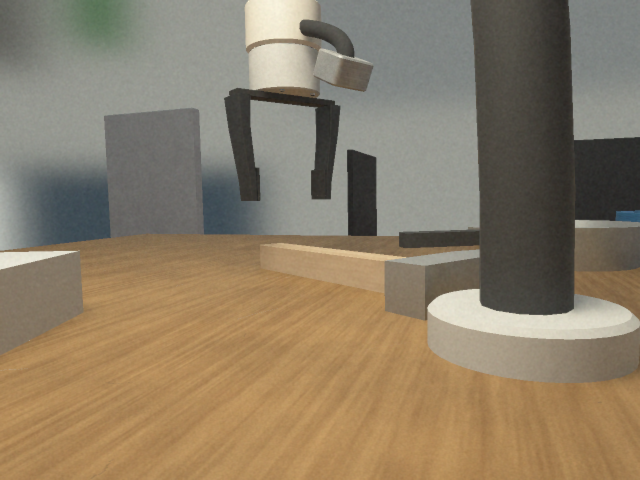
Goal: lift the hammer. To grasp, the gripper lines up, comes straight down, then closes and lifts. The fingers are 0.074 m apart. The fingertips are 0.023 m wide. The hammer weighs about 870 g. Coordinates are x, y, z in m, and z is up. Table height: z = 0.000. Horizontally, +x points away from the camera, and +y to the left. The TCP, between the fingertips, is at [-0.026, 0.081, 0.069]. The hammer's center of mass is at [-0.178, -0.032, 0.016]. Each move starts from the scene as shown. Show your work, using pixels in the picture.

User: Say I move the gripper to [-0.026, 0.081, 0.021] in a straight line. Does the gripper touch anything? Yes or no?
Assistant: Path of the gripper's tip: [287, 200] to [288, 248]
Height above the table: 0.069 m to 0.021 m
Nothing is in the way.
Answer: No

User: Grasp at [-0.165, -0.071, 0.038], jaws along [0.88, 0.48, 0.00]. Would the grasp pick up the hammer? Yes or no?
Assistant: Open fingertips: [452, 238] and [535, 246]
Their height above the table: 0.038 m
Way in: clear.
Between the pads: nothing. They close 0.006 m short of it.
Answer: No
